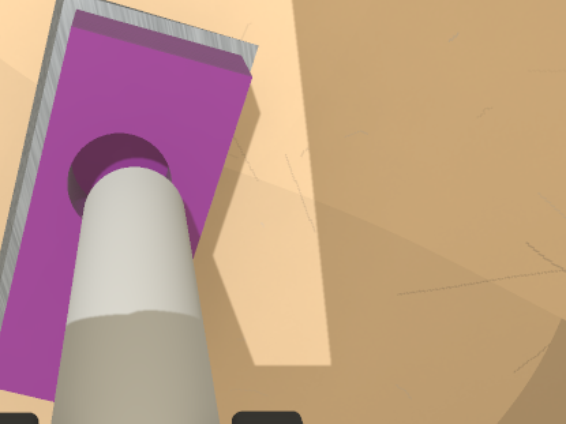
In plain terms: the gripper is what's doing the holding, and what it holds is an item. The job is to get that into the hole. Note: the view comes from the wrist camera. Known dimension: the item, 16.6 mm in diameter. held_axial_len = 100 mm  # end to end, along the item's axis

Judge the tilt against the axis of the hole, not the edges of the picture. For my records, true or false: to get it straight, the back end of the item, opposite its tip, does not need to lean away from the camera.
False

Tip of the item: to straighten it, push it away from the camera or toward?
Toward

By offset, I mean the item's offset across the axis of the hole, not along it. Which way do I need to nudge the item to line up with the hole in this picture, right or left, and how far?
Left, 2 mm

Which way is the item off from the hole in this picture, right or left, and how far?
Right, 2 mm

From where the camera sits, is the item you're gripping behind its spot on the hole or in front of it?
Behind

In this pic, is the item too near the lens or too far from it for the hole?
Too far

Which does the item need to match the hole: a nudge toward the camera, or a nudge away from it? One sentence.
It needs a nudge toward the camera.
